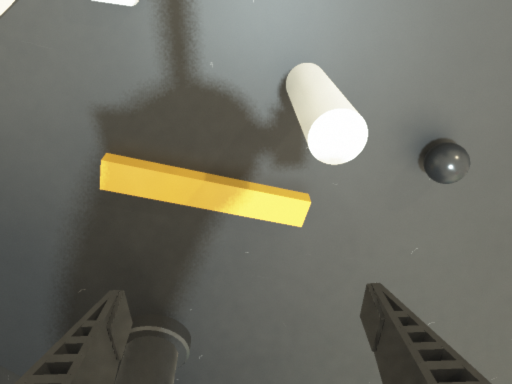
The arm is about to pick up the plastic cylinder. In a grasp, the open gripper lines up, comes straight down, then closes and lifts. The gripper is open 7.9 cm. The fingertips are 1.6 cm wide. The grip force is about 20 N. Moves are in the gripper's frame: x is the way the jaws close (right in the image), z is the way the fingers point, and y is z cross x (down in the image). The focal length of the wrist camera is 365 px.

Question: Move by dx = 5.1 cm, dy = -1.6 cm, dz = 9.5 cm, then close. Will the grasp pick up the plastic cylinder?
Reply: No.

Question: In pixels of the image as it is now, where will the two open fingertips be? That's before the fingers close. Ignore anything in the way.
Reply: (265, 145) and (410, 143)

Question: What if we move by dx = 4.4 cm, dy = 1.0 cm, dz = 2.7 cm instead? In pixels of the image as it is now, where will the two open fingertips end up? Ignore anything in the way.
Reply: (256, 269) and (443, 264)

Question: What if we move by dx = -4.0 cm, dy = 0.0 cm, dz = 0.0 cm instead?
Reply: (7, 310) and (246, 303)

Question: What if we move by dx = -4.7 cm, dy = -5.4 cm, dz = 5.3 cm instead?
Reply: (13, 102) and (223, 99)
